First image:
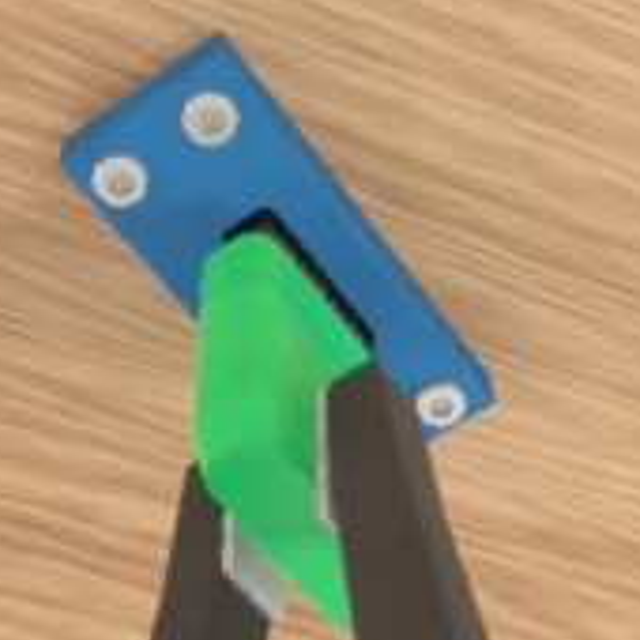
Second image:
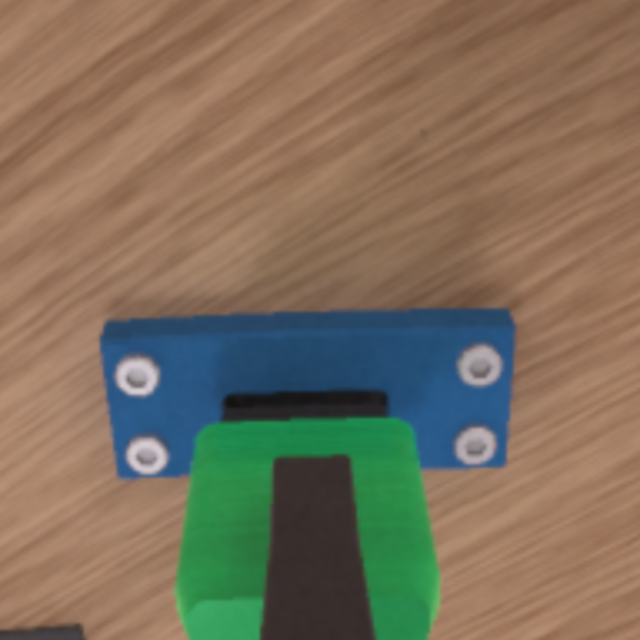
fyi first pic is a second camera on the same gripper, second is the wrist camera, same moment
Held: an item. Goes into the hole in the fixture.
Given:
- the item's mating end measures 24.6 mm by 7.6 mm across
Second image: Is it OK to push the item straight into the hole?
Yes. It's lined up and straight, so slide it straight in.
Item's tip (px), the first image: x=301, y=306
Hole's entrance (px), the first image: x=300, y=290
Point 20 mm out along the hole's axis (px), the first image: x=302, y=376
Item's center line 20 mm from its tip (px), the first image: x=303, y=395
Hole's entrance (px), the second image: x=305, y=414
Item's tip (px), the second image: x=304, y=427
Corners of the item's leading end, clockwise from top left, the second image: x=220, y=407, x=387, y=402, x=387, y=446, x=224, y=451
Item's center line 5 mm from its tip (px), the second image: x=305, y=443
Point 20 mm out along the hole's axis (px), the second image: x=306, y=484
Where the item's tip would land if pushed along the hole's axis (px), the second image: x=304, y=414
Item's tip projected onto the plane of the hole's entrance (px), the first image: x=301, y=291
